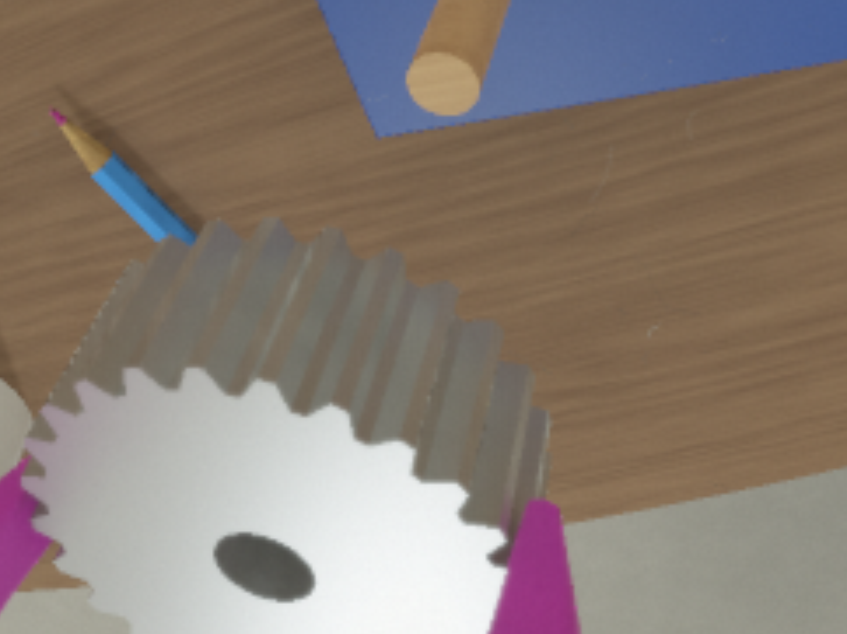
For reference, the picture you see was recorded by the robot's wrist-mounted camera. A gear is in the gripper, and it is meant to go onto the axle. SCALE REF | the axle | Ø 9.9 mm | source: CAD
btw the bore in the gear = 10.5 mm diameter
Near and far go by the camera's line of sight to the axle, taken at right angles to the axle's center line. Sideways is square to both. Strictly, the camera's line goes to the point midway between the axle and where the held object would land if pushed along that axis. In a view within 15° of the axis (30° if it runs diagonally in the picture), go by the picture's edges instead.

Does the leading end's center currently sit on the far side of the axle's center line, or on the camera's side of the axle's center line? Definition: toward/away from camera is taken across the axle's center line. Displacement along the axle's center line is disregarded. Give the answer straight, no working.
far side

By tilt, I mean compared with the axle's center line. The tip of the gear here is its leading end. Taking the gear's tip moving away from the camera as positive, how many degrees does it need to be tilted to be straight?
-5.4°

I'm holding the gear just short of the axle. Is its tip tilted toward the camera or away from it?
Away from the camera.

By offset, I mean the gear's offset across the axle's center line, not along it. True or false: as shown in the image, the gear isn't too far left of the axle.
False

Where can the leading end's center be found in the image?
[318, 413]

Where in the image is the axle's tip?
[442, 84]

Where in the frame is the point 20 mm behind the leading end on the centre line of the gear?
[270, 550]

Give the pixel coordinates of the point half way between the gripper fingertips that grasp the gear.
[288, 498]

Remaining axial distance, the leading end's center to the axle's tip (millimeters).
46.8 mm

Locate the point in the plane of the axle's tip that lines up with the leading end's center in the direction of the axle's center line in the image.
[408, 152]
